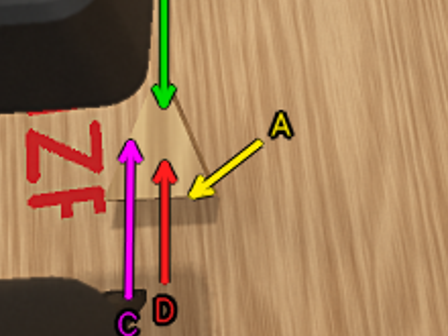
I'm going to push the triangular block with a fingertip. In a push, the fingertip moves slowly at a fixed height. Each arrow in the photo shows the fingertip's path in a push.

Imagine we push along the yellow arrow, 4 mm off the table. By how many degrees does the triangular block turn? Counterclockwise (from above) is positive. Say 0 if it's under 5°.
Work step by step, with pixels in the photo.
The push goes from (259, 143) to (193, 195).
In the photo, it goes mostly left.
The center of mass is at (163, 154).
The push's line passes below the center of mass.
Pushing left, below the center of mass, turns it clockwise.
Answer: -35
